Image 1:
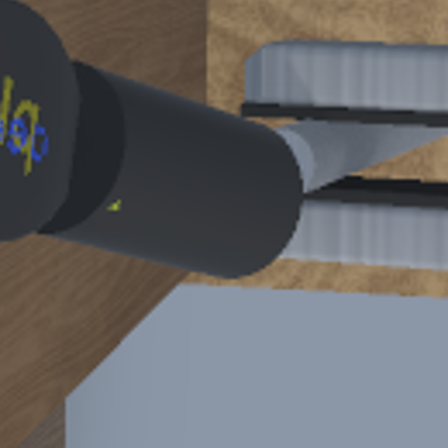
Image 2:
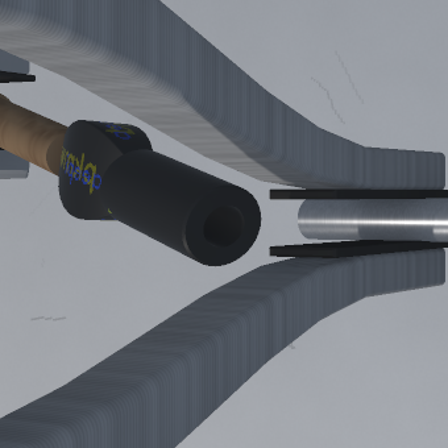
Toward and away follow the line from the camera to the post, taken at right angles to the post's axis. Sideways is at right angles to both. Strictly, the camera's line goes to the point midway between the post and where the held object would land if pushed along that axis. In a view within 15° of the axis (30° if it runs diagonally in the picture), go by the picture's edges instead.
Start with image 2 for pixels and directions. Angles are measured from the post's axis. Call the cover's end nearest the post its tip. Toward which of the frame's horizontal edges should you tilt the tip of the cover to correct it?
Toward the top edge
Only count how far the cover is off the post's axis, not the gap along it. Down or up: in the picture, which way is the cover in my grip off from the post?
down
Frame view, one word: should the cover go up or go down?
up
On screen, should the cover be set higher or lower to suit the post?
higher
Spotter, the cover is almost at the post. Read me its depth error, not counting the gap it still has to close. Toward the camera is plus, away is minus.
+1 mm
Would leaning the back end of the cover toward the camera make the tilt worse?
No
